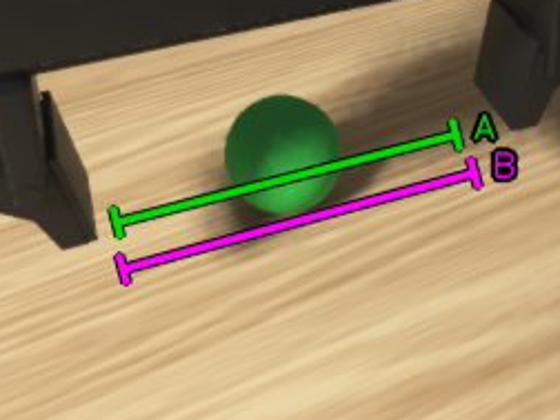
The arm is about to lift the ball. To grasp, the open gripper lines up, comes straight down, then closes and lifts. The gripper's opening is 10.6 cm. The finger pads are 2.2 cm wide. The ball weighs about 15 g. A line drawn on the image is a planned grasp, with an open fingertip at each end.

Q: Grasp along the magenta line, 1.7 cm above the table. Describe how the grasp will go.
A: It slips out as the fingers close.
